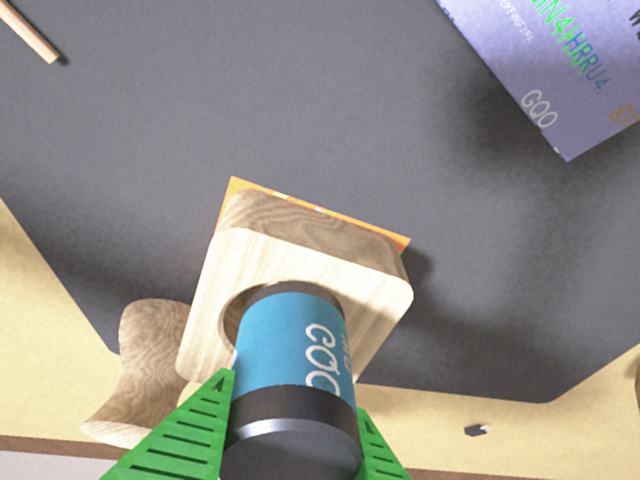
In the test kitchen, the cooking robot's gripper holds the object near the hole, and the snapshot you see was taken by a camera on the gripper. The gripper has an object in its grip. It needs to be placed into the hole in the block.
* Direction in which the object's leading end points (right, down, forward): [-0.03, -0.51, 0.86]
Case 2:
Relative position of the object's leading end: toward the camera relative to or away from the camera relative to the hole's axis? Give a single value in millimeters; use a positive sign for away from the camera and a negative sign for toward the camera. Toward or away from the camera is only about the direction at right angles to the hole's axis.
-9
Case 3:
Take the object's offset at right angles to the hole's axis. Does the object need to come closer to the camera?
No.
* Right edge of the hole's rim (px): x=340, y=334
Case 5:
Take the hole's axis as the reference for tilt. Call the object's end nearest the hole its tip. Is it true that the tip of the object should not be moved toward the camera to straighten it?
No
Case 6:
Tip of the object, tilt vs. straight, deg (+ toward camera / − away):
-2°
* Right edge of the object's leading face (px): x=339, y=320
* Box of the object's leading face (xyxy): [248, 281, 339, 350]
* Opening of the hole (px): x=281, y=330
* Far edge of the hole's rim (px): x=279, y=369
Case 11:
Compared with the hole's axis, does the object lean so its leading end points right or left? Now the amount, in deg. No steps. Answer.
1° left
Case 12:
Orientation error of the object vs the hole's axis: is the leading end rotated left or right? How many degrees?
1° left
